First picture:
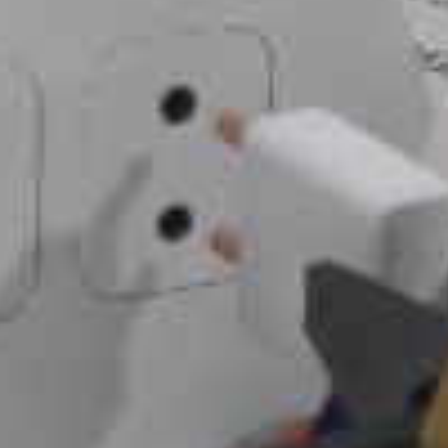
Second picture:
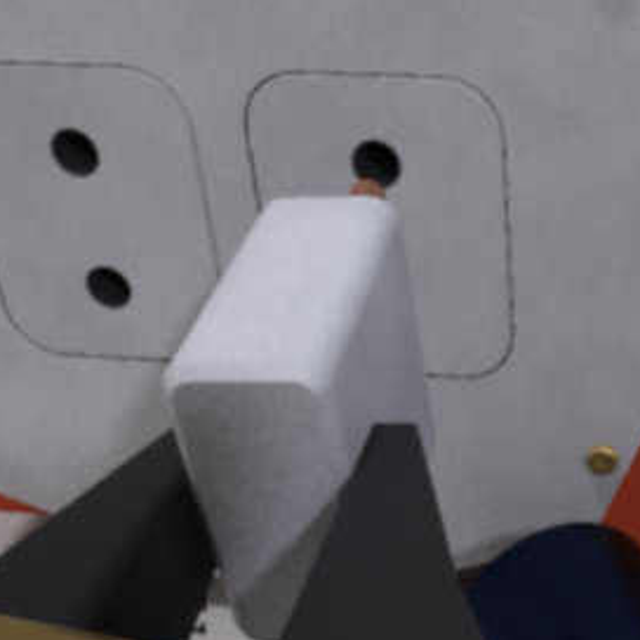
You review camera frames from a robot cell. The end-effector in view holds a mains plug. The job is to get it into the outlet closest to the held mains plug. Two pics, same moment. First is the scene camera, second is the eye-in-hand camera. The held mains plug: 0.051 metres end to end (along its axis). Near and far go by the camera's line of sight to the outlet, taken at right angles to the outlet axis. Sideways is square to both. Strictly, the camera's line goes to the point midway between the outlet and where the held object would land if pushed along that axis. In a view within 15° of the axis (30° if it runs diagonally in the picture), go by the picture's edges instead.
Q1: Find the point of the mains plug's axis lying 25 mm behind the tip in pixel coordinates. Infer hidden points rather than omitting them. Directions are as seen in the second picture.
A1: [337, 374]
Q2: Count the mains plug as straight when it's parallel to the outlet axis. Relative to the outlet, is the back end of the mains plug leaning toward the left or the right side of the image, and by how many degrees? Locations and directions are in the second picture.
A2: Toward the right side, 3 degrees
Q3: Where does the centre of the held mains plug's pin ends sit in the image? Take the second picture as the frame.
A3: [381, 266]
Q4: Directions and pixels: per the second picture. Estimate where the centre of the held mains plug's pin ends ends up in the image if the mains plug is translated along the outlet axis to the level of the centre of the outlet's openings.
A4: [400, 235]
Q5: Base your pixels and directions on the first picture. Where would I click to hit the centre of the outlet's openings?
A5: [176, 164]
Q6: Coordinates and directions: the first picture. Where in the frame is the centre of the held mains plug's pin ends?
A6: [220, 180]
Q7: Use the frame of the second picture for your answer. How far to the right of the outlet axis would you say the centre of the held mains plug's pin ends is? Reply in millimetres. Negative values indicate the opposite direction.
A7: +2.2
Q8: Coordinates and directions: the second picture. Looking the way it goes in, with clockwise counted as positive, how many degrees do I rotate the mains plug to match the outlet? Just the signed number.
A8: +2
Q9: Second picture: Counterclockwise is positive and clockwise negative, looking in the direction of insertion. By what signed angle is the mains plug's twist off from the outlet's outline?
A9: +2°
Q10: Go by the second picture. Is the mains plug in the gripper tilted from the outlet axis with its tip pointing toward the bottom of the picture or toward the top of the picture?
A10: up
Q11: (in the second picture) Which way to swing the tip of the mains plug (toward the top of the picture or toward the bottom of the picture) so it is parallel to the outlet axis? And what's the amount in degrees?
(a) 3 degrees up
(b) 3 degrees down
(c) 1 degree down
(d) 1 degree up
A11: b
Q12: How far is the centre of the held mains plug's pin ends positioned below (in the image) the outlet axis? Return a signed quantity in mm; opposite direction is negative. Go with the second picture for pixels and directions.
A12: -0.1
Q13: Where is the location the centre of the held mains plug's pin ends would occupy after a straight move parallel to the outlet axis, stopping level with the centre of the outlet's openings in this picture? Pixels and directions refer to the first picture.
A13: [189, 162]
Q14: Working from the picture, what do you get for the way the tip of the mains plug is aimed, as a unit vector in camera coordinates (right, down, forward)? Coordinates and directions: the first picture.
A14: [-0.54, -0.39, 0.75]
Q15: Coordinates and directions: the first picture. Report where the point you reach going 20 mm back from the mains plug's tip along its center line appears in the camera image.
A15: [293, 226]
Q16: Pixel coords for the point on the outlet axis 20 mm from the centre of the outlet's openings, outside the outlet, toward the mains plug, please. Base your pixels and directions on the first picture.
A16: [242, 203]
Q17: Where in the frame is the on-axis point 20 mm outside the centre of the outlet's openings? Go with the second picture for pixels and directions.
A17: [341, 303]
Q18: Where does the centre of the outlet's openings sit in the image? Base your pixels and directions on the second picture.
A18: [383, 235]
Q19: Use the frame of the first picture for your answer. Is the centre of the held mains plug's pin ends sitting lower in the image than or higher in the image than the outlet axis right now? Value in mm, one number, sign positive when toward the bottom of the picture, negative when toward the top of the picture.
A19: -1.3
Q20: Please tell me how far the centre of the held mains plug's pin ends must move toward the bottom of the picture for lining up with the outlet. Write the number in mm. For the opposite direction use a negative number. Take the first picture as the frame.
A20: +1.3
